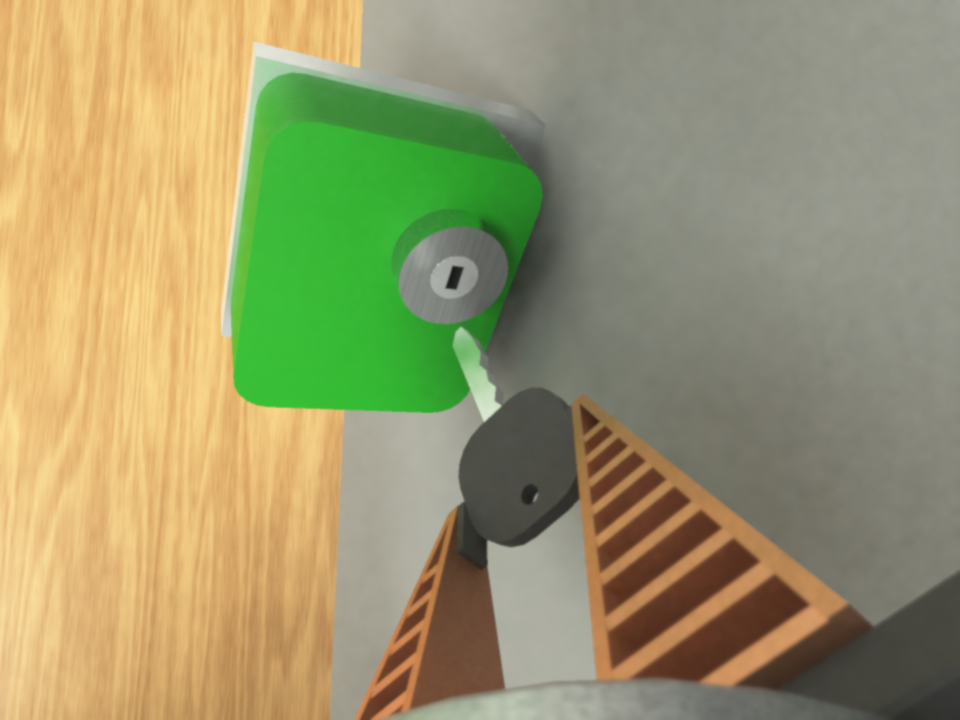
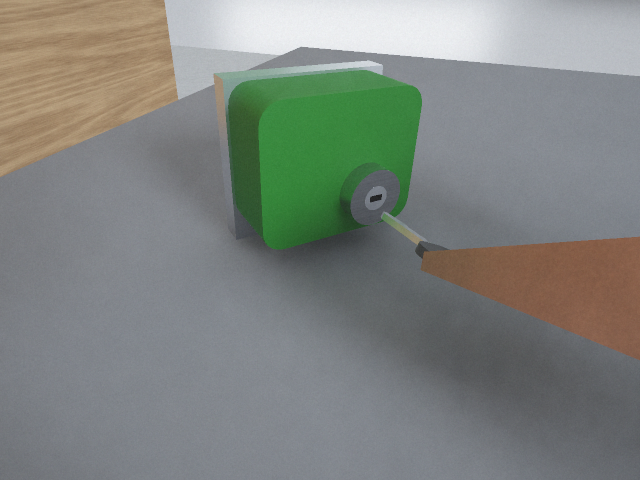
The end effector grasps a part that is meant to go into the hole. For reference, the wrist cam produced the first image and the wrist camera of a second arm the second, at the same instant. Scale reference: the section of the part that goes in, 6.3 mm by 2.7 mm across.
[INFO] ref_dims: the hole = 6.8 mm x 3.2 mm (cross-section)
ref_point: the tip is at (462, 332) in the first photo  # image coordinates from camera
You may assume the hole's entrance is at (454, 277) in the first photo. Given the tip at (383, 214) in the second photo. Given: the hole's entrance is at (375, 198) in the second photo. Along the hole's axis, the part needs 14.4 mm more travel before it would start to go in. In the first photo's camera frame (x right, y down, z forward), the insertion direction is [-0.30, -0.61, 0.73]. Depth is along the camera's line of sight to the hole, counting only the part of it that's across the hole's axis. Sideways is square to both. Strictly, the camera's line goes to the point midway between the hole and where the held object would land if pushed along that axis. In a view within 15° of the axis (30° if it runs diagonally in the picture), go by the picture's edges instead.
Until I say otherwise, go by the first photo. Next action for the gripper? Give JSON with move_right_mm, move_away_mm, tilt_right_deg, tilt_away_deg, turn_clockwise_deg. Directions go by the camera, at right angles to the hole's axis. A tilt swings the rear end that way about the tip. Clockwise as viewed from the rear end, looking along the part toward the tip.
{"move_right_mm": 4.0, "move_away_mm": -4.9, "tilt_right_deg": 0, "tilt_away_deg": 0, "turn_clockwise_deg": -28}
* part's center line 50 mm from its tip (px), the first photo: (532, 489)
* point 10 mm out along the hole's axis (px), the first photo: (465, 299)
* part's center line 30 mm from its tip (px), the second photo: (430, 247)
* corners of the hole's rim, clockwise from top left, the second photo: (370, 196), (382, 193), (381, 199), (369, 202)
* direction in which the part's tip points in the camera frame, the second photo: [-0.49, -0.47, 0.73]
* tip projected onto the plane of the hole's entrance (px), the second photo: (364, 200)
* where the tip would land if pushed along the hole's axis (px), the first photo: (447, 298)
